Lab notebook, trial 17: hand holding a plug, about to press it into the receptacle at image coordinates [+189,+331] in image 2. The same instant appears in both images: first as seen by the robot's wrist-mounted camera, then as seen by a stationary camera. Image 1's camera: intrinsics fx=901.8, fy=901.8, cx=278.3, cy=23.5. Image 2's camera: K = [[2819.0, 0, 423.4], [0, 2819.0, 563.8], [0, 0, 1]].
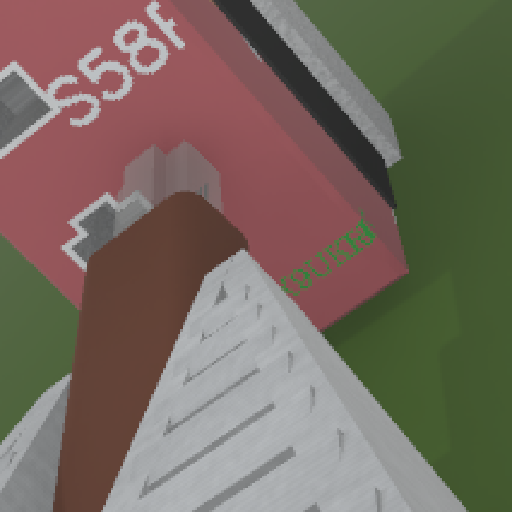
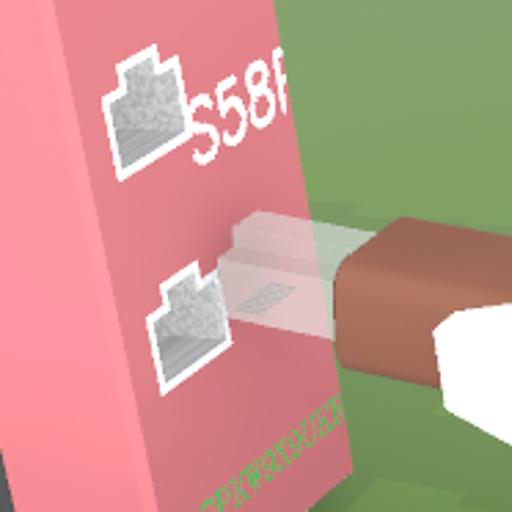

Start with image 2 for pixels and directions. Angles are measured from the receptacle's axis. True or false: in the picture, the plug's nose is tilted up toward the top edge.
True
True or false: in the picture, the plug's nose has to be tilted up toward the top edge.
False
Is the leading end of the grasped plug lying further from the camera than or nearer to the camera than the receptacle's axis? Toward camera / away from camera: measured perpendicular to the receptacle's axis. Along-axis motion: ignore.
Further
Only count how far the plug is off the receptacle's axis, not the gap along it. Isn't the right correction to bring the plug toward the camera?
Yes
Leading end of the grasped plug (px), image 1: [168, 181]
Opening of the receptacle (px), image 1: [120, 240]
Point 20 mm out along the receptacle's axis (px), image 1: [92, 336]
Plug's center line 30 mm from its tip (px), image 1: [166, 350]
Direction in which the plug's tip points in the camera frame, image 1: [-0.11, -0.40, 0.91]
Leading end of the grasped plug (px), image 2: [245, 266]
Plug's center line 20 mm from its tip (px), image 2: [413, 299]
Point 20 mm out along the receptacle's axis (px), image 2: [355, 342]
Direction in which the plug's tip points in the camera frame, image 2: [-0.89, -0.21, 0.41]
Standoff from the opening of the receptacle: 0.6 mm
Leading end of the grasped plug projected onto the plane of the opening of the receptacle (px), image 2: [240, 266]
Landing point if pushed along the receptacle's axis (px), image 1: [169, 179]
